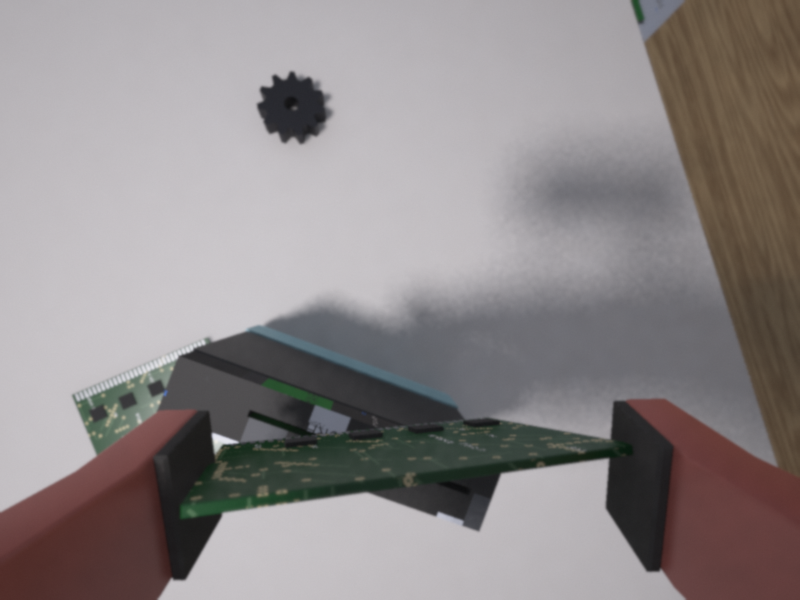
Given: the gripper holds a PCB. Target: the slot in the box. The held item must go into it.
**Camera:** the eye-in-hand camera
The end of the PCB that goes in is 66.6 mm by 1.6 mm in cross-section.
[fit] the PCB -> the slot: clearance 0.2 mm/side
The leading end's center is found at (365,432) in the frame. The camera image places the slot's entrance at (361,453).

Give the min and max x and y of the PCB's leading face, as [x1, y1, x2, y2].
[228, 417, 483, 450]
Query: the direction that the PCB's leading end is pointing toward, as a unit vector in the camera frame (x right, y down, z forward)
[-0.27, 0.16, 0.95]
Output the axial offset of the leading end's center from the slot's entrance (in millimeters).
16.1 mm
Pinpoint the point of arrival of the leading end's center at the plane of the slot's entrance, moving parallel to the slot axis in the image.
(365,415)
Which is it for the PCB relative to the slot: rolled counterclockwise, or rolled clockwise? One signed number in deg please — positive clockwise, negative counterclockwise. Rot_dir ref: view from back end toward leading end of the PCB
-23
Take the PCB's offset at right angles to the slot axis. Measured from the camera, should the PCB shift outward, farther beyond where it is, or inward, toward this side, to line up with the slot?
Outward
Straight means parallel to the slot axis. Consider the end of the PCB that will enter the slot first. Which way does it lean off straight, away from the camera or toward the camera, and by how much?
Away from the camera, 11°
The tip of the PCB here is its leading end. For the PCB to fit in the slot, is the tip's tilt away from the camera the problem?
Yes
